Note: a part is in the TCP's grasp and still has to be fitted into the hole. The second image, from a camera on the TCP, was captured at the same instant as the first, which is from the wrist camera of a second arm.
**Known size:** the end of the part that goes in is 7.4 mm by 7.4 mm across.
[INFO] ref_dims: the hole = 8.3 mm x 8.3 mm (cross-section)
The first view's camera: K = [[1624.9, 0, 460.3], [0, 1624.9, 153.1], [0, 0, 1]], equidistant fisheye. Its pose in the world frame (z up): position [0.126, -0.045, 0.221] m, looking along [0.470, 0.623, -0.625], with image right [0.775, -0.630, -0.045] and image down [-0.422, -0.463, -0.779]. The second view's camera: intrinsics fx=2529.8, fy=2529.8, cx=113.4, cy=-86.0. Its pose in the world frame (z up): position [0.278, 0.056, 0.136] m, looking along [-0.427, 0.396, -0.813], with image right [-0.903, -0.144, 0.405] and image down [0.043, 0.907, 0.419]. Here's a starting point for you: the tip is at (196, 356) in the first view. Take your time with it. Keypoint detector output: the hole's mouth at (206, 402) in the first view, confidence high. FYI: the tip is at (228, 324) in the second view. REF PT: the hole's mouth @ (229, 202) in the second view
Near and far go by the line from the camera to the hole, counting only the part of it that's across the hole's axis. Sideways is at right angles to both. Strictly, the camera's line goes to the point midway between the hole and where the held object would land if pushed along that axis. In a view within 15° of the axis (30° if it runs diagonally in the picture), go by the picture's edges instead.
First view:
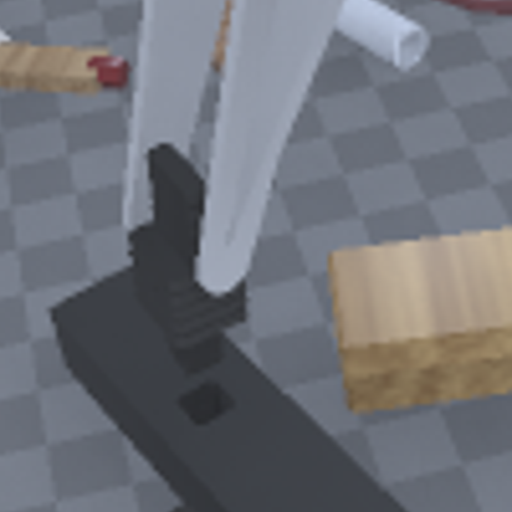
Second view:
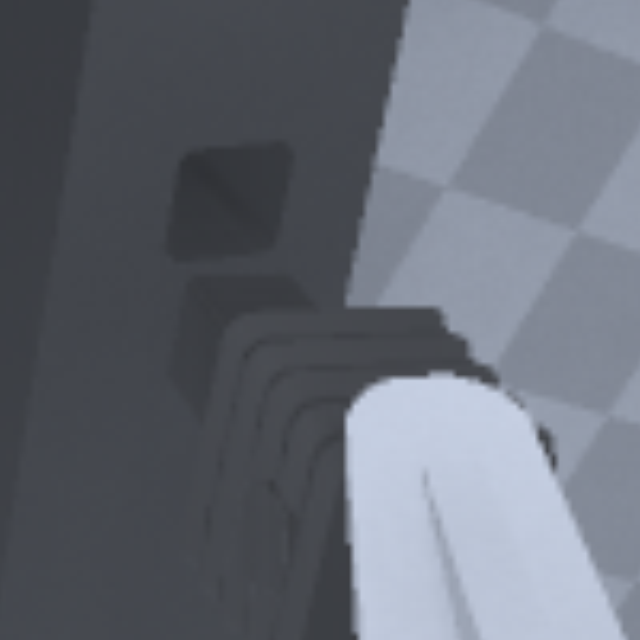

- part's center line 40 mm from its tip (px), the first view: (178, 178)
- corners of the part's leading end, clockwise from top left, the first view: (167, 352), (204, 335), (225, 360), (188, 377)
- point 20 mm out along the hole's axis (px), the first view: (188, 320)
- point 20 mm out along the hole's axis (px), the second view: (383, 381)
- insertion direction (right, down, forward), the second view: [-0.40, -0.42, 0.81]
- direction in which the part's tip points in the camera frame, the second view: [-0.35, -0.38, 0.86]
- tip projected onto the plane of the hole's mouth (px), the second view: (185, 271)
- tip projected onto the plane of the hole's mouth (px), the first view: (202, 380)
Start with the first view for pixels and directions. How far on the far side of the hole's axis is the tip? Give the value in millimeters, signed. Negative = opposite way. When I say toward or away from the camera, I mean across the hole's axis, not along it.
5.4
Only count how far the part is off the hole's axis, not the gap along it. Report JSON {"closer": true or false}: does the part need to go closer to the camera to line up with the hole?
{"closer": true}
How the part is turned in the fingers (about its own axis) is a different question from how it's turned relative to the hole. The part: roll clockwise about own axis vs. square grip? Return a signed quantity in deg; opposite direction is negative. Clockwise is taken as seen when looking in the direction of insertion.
10
